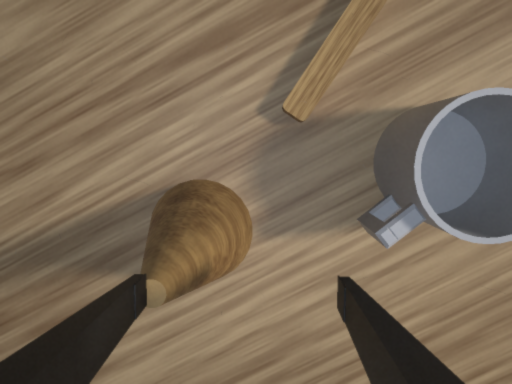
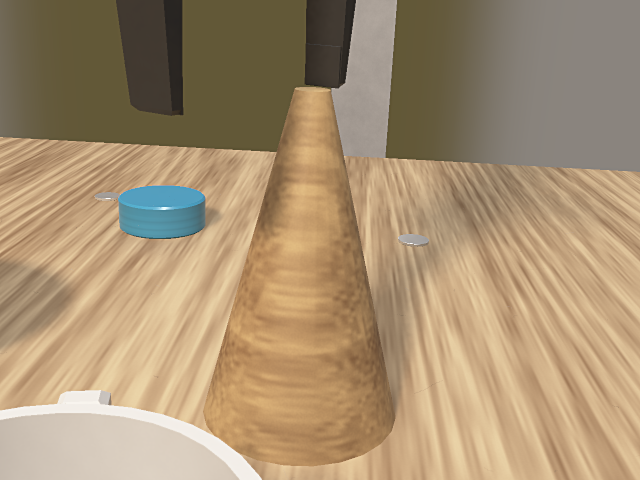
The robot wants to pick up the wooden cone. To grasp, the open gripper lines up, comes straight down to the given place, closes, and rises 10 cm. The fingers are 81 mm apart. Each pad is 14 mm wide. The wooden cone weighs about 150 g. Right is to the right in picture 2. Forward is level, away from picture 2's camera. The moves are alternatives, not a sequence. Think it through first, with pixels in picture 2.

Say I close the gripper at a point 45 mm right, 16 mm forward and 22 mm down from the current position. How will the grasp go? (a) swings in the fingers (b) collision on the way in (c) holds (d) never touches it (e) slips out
Open fingertips: (328, 185) and (434, 144)
Their height above the table: 109 mm
Way in: clear.
Between the pads: nothing. They close 14 mm to the side of it.
Answer: d

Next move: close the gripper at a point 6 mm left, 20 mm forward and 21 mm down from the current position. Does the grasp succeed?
Open fingertips: (159, 170) and (303, 133)
Their height above the table: 110 mm
Way in: clear.
The fingers overlap it by 20 mm from their tips.
They only catch its edge, so the first finger pushes it aside.
Answer: No

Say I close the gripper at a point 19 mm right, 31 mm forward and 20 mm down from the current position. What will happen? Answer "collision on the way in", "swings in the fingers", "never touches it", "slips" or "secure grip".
Open fingertips: (244, 163) and (364, 129)
Their height above the table: 111 mm
Way in: clear.
The fingers overlap it by 19 mm from their tips.
Width at the pads: 22 mm
Once gripped, the pads press on it about 15° from head-on.
Weight: about 150 g
Center of mass: (303, 323), 2 mm horizontally from the middle of where it's gripped
The pads can hold that.
Answer: secure grip

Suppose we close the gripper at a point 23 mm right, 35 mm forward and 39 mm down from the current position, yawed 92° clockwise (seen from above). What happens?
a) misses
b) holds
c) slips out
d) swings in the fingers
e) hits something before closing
Open fingertips: (236, 174) and (421, 213)
Their height above the table: 92 mm
Way in: clear.
The fingers overlap it by 38 mm from their tips.
Width at the pads: 31 mm
Once gripped, the pads press on it about 15° from head-on.
Weight: about 150 g
Center of mass: (303, 323), 4 mm horizontally from the middle of where it's gripped
The pads can hold that.
Answer: b
